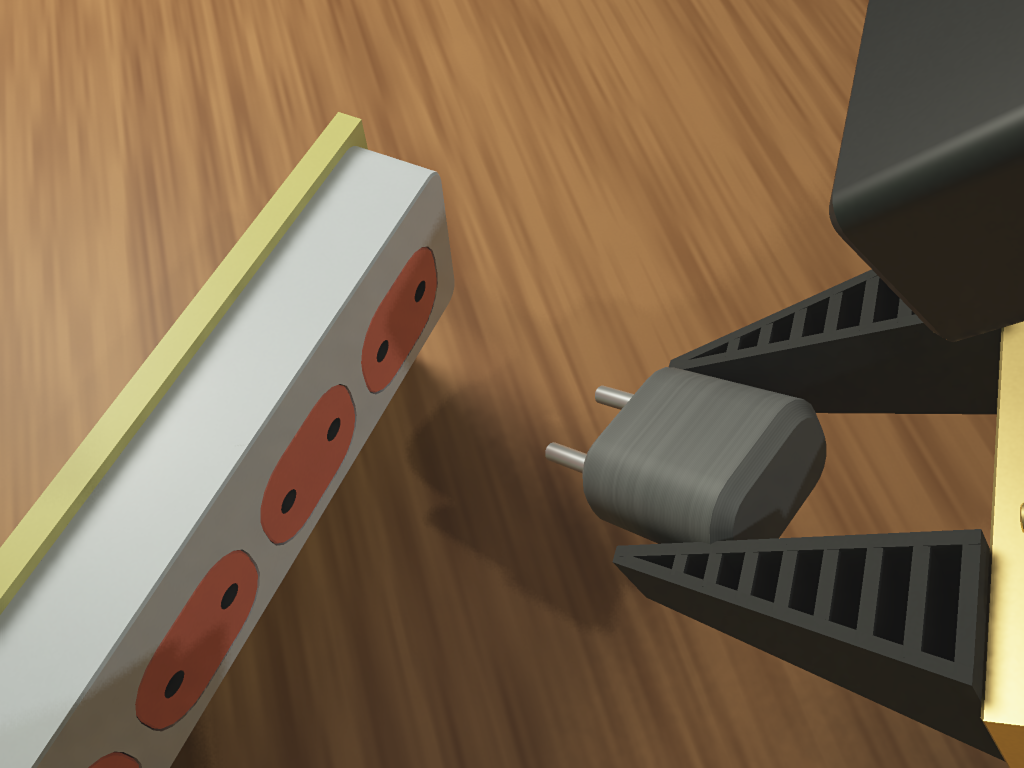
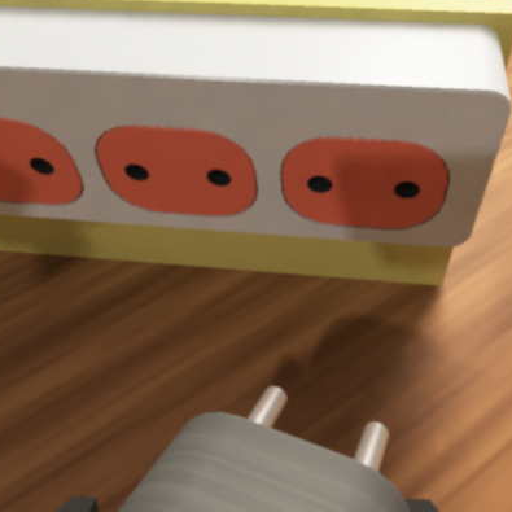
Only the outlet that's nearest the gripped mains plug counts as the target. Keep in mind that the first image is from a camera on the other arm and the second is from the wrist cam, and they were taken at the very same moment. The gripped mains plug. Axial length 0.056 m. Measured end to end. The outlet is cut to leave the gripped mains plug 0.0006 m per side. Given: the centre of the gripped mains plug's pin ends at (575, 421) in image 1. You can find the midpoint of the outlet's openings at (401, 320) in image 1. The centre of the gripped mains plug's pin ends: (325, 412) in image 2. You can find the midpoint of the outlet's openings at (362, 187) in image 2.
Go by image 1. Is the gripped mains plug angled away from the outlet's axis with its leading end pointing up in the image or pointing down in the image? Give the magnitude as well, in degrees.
down, 2°
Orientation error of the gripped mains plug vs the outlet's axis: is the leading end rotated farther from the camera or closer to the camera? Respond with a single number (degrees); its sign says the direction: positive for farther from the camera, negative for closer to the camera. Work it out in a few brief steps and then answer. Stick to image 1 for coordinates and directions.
If it were straight, the gripped mains plug would be seen about 81° from end-on
It's seen about 48° from end-on
Its rear end leans 81 - 48 = 33° closer to the camera, so its leading end points farther from the camera
=> +33
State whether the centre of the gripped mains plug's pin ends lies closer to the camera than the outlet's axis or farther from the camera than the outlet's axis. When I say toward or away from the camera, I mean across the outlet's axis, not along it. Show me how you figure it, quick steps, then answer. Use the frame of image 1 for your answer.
Image 1: leading end at (575, 421), outlet at (401, 320)
Image 2: leading end at (325, 412), outlet at (362, 187)
Let g be the gap along the axis, d the offset away from image 1's camera, and s the offset downward in image 1
s ≈ 8.0 mm
In image 1 it looks 45.7 mm out along the axis: 0.93 g + 0.37 d - 0.01 s = 45.7
In image 2 it looks -4.4 mm across the axis (right is positive): 0.46 d - 0.89 s = -4.4
Solving: g = 46.9 mm, d = 5.9 mm
=> farther
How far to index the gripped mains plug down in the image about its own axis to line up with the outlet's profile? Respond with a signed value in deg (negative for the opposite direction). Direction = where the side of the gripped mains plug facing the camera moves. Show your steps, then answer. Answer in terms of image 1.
Across its leading end, its midline runs from (545, 457) to (604, 387)
Matched to the outlet, that would run from (546, 459) to (604, 386)
So it's rolled about 3° up in the image
=> +3
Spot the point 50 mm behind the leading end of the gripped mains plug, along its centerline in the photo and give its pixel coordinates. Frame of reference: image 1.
(757, 482)
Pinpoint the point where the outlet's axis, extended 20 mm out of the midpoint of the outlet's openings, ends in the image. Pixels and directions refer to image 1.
(477, 348)
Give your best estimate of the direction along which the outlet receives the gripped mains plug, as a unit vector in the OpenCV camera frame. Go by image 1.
[-0.91, -0.34, 0.23]
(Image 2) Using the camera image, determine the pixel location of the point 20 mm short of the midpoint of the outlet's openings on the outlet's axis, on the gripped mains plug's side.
(358, 262)
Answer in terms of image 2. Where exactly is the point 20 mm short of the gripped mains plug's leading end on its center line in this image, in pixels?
(286, 496)
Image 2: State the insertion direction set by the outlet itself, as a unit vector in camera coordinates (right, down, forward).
[0.11, -0.76, 0.64]
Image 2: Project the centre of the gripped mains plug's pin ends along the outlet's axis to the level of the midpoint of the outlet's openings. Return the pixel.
(342, 212)
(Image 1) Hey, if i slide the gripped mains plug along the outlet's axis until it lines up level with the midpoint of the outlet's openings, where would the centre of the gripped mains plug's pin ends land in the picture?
(398, 355)
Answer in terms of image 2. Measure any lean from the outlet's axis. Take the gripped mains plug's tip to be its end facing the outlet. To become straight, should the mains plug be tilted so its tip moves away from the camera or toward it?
It should be tilted so its tip moves toward the camera.
